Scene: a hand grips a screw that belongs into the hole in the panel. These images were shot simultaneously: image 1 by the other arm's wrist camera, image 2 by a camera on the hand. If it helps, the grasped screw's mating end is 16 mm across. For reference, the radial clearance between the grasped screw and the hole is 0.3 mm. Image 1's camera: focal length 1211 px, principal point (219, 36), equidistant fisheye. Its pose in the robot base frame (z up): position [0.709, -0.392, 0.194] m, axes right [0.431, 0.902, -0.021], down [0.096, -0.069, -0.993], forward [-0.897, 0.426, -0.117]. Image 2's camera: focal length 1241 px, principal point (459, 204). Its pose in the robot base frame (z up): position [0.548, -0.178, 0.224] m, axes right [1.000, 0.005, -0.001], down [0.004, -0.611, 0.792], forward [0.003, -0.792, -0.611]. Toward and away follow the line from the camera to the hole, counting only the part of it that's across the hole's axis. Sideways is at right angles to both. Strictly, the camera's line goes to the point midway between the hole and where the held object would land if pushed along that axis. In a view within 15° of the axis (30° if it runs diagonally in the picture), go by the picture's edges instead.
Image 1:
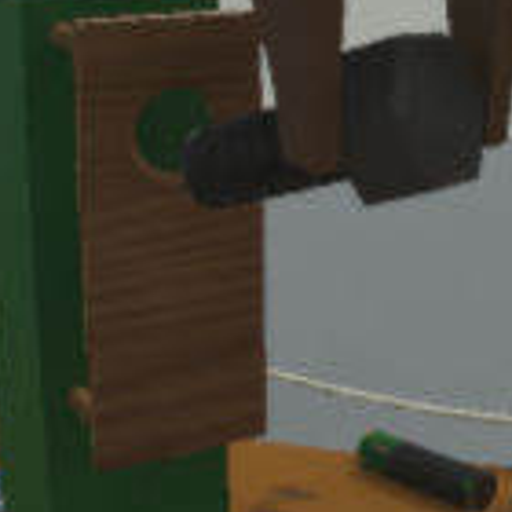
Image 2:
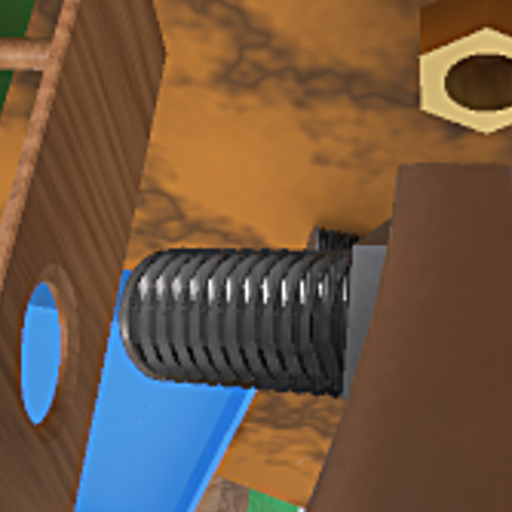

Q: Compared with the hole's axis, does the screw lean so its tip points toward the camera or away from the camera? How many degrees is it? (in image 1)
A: Toward, 15 degrees

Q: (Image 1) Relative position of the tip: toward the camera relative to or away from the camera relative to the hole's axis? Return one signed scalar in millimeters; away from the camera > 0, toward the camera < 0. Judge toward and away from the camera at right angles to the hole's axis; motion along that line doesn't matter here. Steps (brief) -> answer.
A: Image 1: tip at (208, 169), hole at (177, 131)
Image 2: tip at (165, 314), hole at (52, 352)
Let g be the gap along the axis, d the offset away from image 1's camera, and s the offset downward in image 1
s ≈ 4.3 mm
In image 1 it looks 7.8 mm out along the axis: 0.43 g + 0.9 d - 0.02 s = 7.8
In image 2 it looks 12.5 mm out along the axis: 0.95 g - 0.16 d + 0.26 s = 12.5
Solving: g = 12.5 mm, d = 2.8 mm
Answer: 2.8

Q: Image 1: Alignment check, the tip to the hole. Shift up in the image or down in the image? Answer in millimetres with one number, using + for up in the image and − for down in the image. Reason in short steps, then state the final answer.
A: Tip at (208, 169), hole at (177, 131)
Gap along the axis ≈ 12.4 mm
Pushed straight in, it lands at (180, 156)
Its miss has a component of 22.5 px down in the image
Scale that way ≈ 5.23 px/mm
Offset = 22.5 / 5.23 = 4.3 mm
Answer: 4.3

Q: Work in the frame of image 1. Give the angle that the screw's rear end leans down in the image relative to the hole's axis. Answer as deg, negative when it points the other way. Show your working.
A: Tip at (208, 169)
50 mm back along its center line: (441, 107)
If it were straight, that would be at (352, 235)
The difference has a component of 156.1 px up in the image
At about 6.57 px/mm, that's 156.1 / 6.57 = 23.8 mm
Its rear end leans asin(23.8 / 50) = 28° that way, so its tip points down in the image
Answer: -28
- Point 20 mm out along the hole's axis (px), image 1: (223, 149)
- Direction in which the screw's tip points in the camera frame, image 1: [-0.74, 0.26, 0.62]
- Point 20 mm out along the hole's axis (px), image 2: (224, 353)
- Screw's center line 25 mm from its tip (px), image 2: (333, 322)
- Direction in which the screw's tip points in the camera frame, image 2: [-0.85, 0.01, 0.53]
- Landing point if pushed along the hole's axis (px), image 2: (59, 313)

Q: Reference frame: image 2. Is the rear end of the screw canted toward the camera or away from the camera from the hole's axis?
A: Toward

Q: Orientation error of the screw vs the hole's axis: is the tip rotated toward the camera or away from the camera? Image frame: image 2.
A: Away
